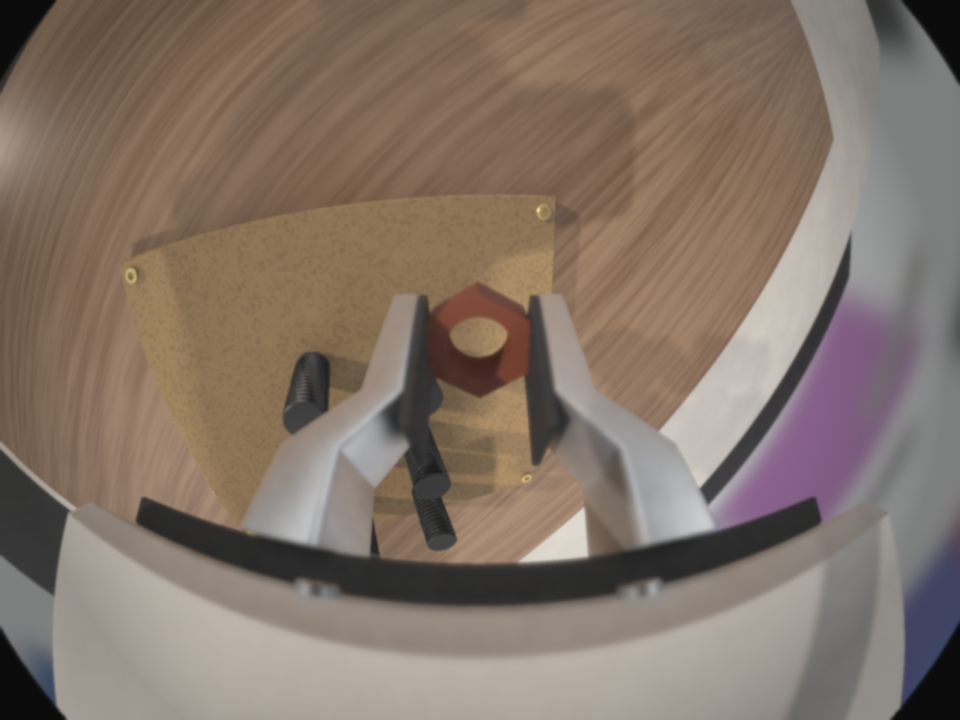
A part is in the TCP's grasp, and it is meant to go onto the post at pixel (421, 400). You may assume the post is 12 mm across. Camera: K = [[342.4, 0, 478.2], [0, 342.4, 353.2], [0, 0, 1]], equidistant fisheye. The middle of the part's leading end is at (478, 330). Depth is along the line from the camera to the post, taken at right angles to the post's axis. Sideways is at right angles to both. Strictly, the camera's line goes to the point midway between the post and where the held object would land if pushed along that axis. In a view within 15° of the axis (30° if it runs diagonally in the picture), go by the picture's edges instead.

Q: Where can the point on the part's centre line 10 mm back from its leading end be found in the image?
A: (478, 348)

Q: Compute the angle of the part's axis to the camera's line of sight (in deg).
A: 21 deg

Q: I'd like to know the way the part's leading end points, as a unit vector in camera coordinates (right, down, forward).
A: [0.00, -0.42, 0.91]

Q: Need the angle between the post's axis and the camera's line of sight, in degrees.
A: 35 deg

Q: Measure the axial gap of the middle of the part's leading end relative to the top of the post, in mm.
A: 5.3 mm

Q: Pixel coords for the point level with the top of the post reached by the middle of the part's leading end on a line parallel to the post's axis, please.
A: (470, 322)

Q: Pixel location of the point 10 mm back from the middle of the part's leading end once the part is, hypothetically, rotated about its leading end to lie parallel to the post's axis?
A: (496, 349)

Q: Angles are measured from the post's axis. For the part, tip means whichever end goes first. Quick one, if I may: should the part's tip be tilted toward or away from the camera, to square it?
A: Toward

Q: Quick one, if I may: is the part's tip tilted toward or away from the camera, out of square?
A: Away

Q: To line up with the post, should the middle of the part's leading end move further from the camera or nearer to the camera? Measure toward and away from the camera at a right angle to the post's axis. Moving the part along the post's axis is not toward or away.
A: Further

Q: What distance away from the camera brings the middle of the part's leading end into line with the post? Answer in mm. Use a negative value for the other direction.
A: 11.8

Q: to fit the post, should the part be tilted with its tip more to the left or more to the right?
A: left

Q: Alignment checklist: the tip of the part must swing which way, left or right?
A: left

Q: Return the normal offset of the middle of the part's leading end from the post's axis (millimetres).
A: 23.1 mm
